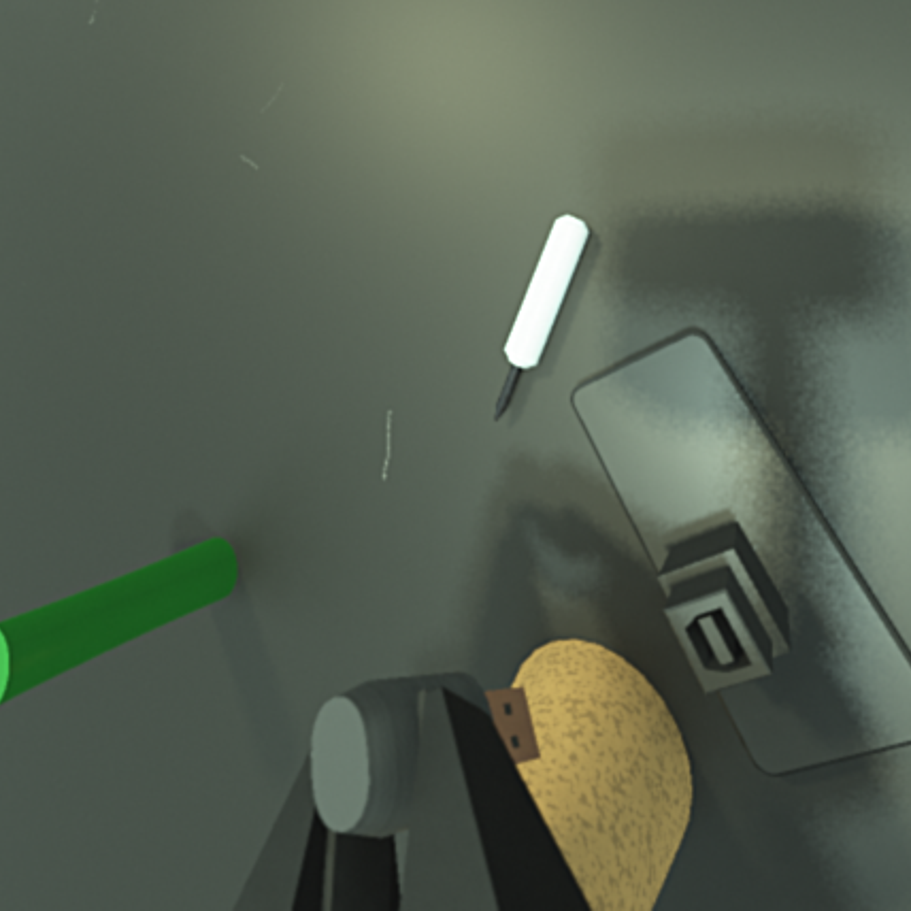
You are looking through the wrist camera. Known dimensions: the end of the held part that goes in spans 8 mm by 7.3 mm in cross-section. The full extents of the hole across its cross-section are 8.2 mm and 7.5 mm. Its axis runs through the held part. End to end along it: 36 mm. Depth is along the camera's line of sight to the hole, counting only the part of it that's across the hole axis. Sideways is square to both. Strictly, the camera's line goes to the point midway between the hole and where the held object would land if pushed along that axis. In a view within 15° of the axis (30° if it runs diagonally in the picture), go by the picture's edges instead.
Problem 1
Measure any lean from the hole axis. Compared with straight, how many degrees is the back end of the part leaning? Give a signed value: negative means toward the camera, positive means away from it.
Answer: -7°

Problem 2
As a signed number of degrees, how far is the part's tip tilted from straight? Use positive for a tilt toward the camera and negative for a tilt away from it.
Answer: -7°

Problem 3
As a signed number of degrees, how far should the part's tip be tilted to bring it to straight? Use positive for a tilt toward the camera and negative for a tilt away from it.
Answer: +7°

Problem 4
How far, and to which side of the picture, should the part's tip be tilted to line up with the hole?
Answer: 20° to the left

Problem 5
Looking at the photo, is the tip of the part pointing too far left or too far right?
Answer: It's pointing too far right.

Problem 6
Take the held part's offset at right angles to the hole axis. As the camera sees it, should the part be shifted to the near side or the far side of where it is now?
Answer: the near side

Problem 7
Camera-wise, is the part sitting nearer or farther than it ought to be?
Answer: farther

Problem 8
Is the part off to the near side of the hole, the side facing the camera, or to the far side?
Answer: far

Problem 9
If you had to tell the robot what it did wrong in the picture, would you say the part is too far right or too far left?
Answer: I'd say it's too far left.

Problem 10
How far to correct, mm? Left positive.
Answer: -20.1 mm

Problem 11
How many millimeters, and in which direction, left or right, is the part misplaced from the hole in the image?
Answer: 20.1 mm, left
